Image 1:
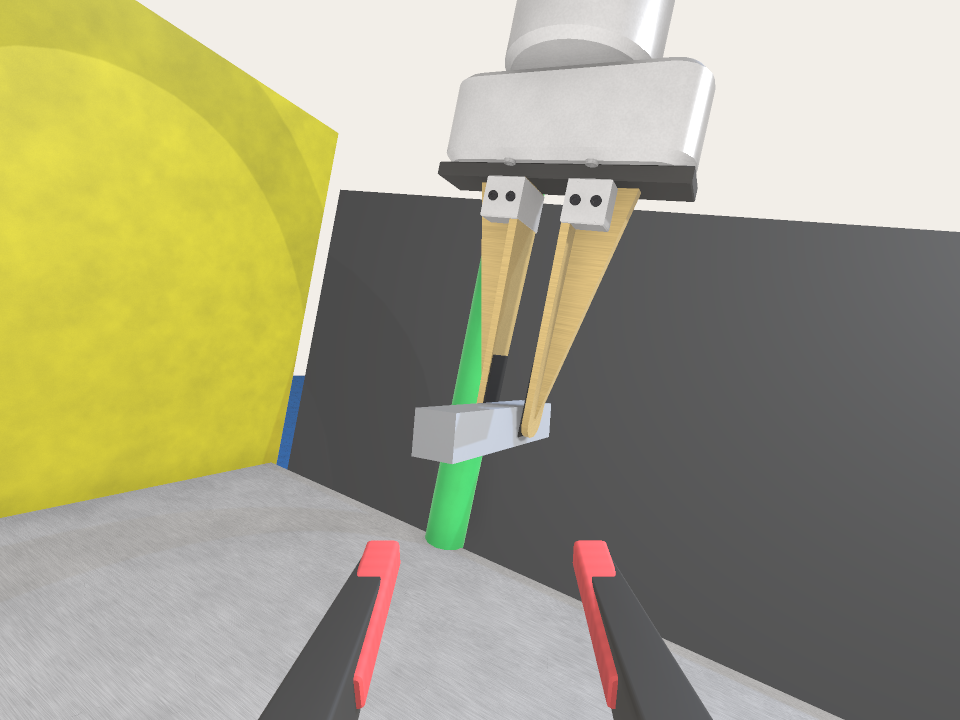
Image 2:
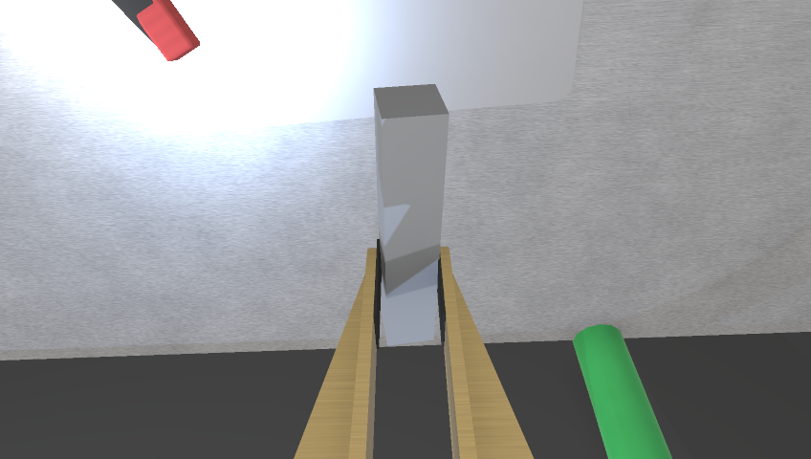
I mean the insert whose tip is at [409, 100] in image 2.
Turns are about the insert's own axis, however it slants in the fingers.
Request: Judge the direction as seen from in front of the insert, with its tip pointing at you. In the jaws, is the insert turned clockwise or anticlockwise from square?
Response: Anticlockwise
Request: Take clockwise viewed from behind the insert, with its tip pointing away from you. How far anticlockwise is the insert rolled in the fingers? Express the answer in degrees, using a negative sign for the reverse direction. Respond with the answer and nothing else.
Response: -8.7
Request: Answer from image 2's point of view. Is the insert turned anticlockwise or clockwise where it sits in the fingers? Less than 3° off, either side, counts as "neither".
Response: Anticlockwise
